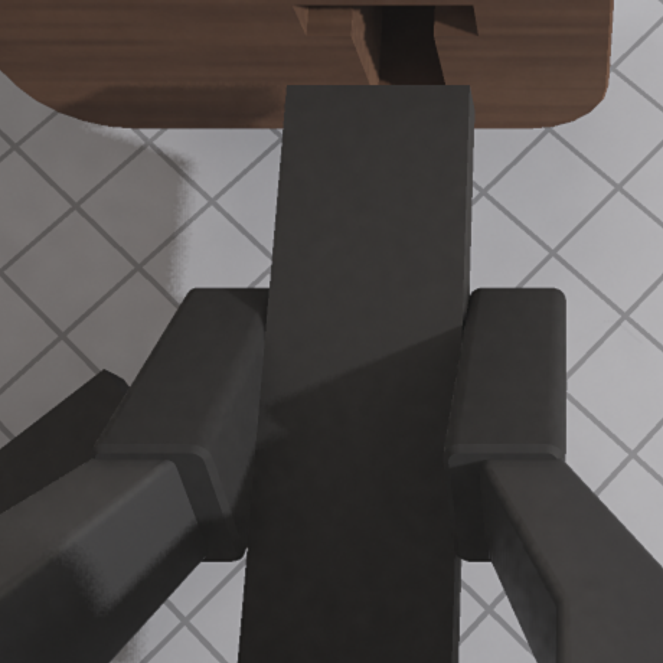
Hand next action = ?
It's lined up and straight, so slide it straight in.
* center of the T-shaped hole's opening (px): [399, 59]
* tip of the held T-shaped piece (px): [395, 131]
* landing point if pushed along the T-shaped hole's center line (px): [399, 58]
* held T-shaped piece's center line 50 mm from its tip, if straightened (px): [371, 588]
